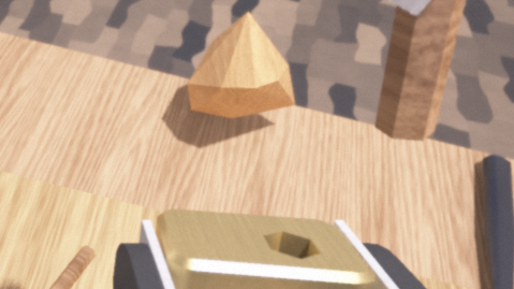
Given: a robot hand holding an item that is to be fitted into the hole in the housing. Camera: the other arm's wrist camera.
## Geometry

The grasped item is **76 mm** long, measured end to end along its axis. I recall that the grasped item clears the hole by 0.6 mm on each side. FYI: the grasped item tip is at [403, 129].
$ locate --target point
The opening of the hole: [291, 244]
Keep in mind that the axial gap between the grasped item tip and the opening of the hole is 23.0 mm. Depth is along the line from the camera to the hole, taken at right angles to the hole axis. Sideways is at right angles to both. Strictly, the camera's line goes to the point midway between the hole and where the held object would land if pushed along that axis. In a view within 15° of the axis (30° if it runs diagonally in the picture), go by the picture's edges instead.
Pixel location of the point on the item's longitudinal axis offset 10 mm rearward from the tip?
[415, 73]
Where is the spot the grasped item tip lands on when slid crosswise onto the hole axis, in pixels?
[315, 124]
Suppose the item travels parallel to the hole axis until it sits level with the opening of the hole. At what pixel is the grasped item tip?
[373, 251]
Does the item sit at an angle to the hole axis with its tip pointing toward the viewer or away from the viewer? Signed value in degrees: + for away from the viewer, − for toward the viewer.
+12
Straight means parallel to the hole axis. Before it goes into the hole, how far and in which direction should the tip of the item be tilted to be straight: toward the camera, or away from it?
12° toward the camera
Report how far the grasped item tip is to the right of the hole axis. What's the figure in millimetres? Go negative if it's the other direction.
+12.5
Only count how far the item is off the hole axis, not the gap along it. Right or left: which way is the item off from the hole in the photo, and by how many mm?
Right, 12.5 mm
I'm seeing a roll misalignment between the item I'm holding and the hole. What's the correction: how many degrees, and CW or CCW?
13° CW
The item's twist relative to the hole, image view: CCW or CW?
CCW
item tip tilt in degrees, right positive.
2
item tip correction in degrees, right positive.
-2
